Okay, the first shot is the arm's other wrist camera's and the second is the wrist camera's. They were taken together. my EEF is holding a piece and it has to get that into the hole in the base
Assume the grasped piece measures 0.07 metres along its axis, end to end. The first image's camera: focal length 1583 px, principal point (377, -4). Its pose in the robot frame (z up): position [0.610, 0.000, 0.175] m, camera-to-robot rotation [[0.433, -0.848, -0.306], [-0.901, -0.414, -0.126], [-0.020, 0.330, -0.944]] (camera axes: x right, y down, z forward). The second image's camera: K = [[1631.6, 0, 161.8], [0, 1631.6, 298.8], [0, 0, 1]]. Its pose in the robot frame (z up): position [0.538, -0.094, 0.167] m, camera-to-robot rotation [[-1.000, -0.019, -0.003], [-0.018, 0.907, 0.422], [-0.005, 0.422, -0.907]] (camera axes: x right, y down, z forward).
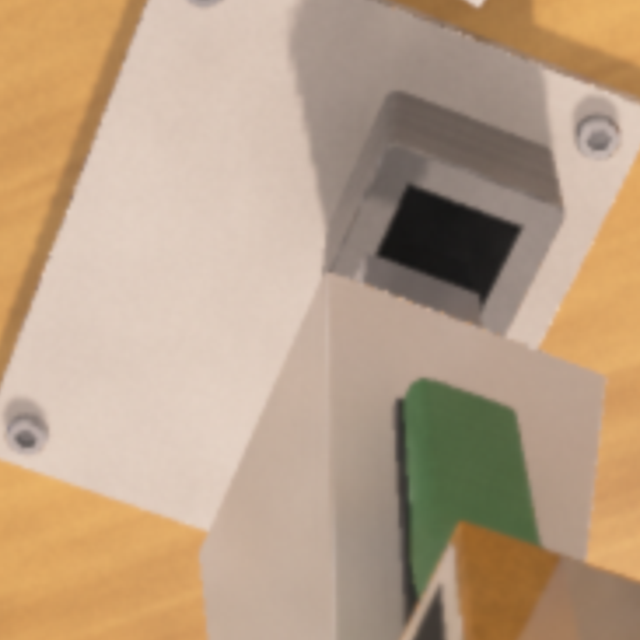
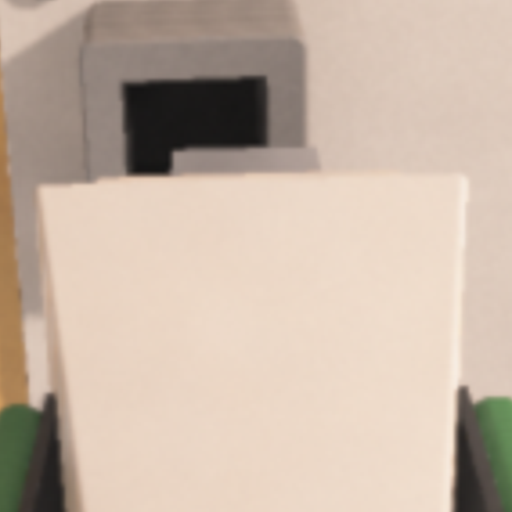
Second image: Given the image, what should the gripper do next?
Shift the piece 4.2 mm to the left and 3.4 mm nearer to the camera. Then guide it straight in.

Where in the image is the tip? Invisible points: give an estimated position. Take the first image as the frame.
(399, 321)

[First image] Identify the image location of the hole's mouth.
(441, 256)

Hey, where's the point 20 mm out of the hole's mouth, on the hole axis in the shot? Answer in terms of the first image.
(444, 353)

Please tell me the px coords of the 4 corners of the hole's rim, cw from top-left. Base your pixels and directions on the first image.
(409, 185), (519, 227), (472, 324), (364, 284)

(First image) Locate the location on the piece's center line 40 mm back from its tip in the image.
(397, 563)

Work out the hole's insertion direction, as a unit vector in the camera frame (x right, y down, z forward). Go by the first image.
[0.02, -0.33, 0.94]

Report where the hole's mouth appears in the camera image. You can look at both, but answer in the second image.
(196, 147)

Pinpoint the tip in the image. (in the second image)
(246, 212)

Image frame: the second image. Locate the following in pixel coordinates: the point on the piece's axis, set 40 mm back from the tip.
(256, 428)

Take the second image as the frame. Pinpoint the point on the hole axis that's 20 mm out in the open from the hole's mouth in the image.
(199, 226)

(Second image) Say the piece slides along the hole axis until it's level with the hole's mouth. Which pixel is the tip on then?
(242, 177)

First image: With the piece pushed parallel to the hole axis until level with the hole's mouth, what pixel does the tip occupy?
(399, 278)

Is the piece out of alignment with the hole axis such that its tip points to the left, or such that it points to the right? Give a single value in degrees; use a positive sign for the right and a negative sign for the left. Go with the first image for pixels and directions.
0
